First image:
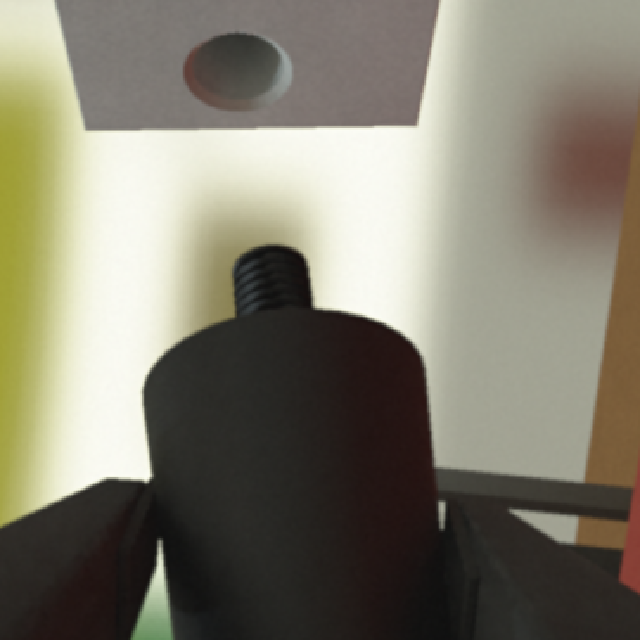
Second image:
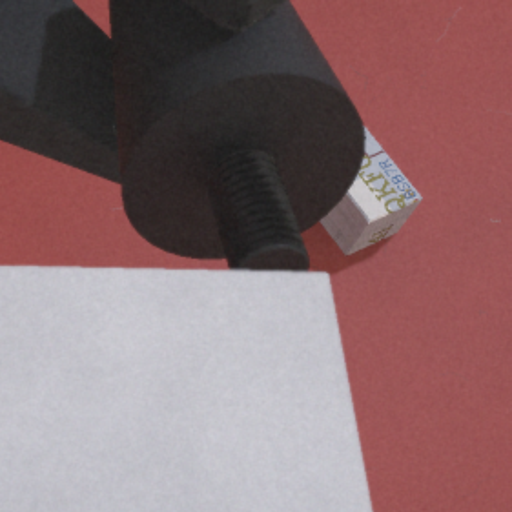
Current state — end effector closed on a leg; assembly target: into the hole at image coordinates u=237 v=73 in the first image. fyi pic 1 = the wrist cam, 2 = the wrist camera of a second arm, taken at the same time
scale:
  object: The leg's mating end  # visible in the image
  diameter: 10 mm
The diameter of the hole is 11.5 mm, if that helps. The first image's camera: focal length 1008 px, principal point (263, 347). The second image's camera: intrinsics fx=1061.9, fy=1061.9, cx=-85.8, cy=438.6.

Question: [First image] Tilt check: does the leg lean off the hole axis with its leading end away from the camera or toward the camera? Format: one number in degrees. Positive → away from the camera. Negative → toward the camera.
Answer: 5
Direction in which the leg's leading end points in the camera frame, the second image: [0.03, 0.82, -0.58]
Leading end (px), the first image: (270, 267)
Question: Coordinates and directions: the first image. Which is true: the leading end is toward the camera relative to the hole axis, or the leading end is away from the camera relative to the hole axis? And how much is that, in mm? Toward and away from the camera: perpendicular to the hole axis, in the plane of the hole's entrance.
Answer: Away, 13.3 mm
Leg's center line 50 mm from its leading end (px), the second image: (199, 39)
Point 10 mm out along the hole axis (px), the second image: (176, 316)
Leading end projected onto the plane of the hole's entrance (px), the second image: (291, 405)
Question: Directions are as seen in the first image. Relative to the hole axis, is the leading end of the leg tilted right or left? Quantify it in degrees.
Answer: Left, 4°
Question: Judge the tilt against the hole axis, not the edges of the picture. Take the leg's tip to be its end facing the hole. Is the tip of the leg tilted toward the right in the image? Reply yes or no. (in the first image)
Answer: no
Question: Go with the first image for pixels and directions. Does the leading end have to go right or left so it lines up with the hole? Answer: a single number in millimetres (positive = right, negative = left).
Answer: -3.8
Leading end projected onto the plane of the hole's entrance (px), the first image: (267, 145)
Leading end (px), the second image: (271, 274)
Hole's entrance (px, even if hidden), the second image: (182, 385)
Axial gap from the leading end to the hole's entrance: 20.0 mm
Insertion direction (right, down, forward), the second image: [-0.06, 0.86, -0.51]
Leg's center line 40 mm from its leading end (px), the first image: (303, 565)
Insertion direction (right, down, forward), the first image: [-0.01, -0.87, 0.49]
